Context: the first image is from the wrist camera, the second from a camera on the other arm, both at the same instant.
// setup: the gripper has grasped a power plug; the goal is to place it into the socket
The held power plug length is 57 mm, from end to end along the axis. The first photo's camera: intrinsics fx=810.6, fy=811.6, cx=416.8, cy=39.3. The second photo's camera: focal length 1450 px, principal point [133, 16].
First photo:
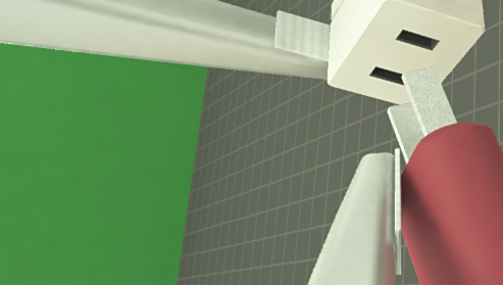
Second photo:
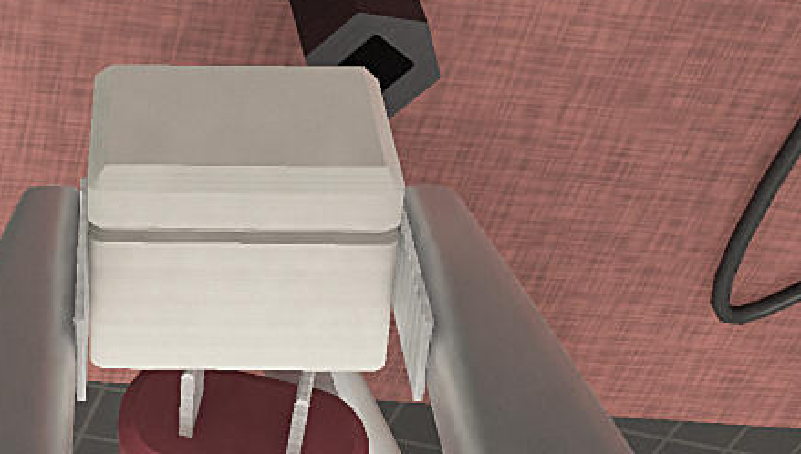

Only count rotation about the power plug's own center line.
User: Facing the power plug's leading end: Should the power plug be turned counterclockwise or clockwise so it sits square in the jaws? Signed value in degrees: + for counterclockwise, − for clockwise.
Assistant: -14

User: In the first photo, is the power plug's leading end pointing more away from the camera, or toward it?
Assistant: away

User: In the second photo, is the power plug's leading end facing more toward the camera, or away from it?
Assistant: toward
